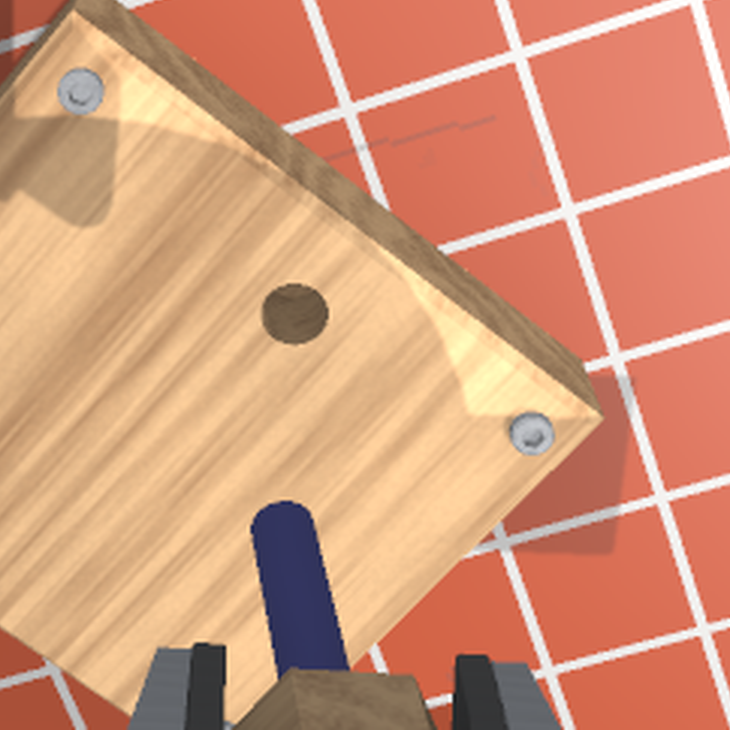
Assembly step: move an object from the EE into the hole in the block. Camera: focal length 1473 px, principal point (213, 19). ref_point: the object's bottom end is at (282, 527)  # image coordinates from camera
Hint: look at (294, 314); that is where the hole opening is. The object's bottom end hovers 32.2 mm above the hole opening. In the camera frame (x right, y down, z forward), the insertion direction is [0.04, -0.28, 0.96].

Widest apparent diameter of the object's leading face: 64 px
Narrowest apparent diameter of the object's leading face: 51 px
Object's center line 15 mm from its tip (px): (312, 668)
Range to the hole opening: 15.2 cm
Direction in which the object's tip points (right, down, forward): [-0.10, -0.35, 0.93]
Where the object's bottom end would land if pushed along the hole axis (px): (280, 333)
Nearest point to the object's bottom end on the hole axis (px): (300, 504)
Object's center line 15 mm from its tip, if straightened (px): (283, 656)
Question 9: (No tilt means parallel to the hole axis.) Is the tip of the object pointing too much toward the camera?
Yes
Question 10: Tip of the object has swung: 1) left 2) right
1
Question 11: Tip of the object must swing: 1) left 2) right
2
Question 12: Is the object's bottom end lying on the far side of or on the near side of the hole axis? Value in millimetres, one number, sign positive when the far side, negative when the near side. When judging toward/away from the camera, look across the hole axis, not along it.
2.1
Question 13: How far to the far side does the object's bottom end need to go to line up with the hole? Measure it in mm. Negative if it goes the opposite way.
-2.1
